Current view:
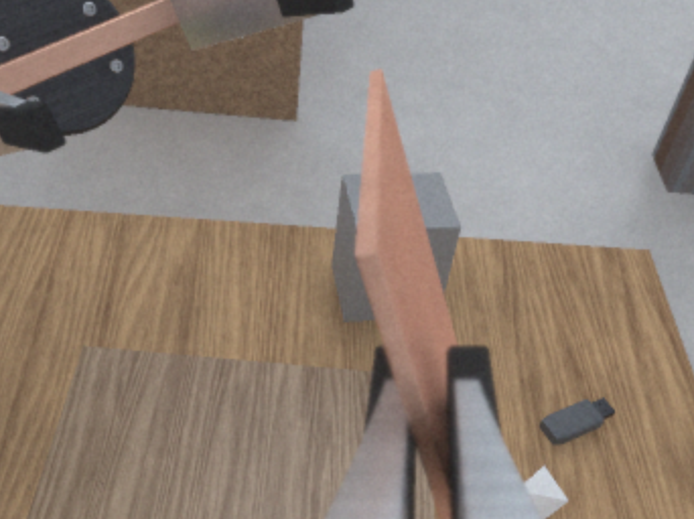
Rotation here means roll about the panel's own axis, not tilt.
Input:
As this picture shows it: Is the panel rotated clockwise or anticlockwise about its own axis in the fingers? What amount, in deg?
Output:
14 degrees anticlockwise
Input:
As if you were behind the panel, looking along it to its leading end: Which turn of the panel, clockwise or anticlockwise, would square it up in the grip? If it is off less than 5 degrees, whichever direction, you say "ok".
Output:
Clockwise
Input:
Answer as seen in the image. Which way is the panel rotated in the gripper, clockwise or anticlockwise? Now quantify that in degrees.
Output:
14 degrees anticlockwise
